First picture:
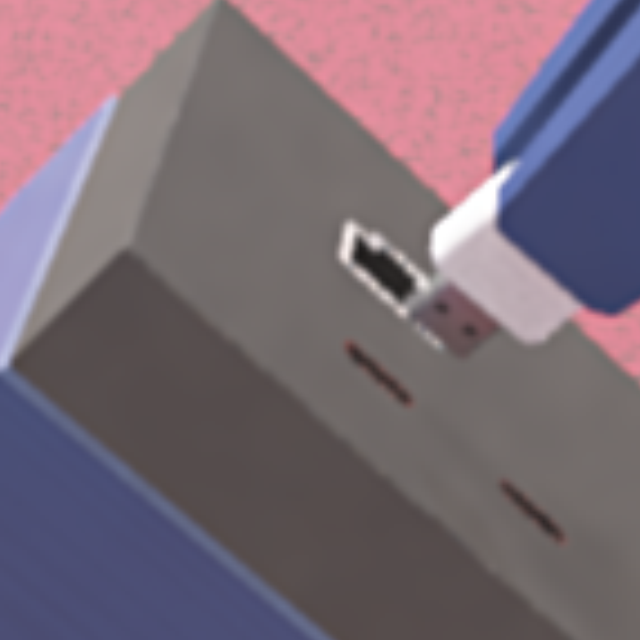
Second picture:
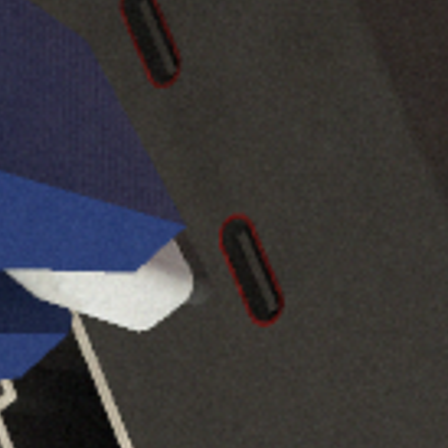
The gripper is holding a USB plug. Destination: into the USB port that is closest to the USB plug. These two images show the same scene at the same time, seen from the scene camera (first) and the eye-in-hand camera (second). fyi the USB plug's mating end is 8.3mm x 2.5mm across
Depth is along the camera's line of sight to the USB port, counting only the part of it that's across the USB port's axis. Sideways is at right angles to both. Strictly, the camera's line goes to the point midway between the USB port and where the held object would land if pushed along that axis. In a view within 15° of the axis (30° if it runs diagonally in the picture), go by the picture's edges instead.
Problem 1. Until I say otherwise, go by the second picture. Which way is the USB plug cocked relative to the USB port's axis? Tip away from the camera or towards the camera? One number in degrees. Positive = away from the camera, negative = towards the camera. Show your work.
If it were straight, the USB plug would be seen about 39° from end-on
It's seen about 34° from end-on
Its rear end leans 39 - 34 = 5° towards the camera, so its tip points away from the camera
Answer: 5
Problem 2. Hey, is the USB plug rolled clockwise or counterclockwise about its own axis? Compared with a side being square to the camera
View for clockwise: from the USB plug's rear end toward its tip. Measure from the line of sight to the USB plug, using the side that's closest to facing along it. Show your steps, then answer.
Across its tip, its midline runs from [168, 266] to [194, 245]
Square to the camera, that would run from [175, 272] to [187, 239]
So it's rolled about 36° clockwise
Answer: clockwise
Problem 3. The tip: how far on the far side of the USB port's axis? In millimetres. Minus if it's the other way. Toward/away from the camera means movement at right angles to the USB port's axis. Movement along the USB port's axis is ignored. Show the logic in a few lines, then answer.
The second picture: tip at [181, 255], USB port at [251, 270]
The first picture: tip at [433, 331], USB port at [378, 374]
Let g be the gap along the axis, d the offset away from the second picture's camera, and s the offset downward in the second picture
s ≈ 0.1 mm
In the second picture it looks 5.1 mm out along the axis: 0.6 g + 0.8 d = 5.1
In the first picture it looks 6.6 mm out along the axis: 0.93 g + 0.34 d + 0.16 s = 6.6
Solving: g = 6.5 mm, d = 1.5 mm
Answer: 1.5
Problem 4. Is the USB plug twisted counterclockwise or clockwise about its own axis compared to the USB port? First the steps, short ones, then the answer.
Across its tip, its midline runs from [168, 266] to [194, 245]
Matched to the USB port, that would run from [167, 264] to [194, 247]
So it's rolled about 6° counterclockwise
Answer: counterclockwise
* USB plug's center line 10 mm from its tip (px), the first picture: [505, 270]
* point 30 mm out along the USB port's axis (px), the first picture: [601, 168]
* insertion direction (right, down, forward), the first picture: [-0.69, 0.57, 0.44]
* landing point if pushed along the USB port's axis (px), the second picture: [235, 267]
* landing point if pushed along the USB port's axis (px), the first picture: [386, 374]
